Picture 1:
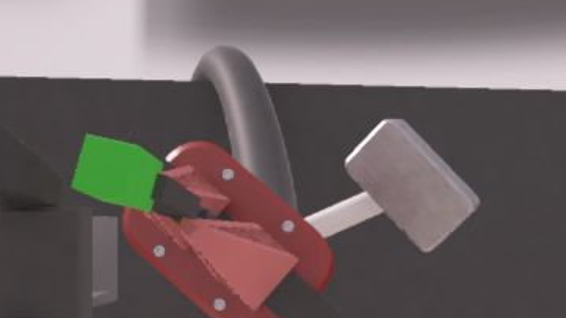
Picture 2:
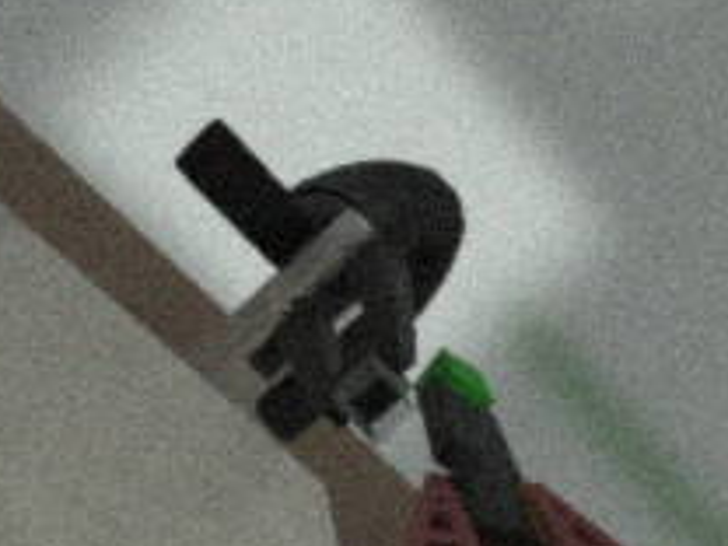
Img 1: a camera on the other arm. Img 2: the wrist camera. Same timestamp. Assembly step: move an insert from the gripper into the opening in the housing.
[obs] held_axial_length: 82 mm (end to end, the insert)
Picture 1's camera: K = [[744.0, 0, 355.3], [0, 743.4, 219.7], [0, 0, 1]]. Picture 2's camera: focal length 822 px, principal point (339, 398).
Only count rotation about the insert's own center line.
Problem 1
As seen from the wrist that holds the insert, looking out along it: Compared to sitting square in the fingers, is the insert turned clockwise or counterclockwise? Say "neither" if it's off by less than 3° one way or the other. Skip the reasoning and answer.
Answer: Clockwise
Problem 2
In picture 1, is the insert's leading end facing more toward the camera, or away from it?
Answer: Toward
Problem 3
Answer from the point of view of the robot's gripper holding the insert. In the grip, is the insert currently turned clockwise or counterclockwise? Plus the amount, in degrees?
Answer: 28° clockwise
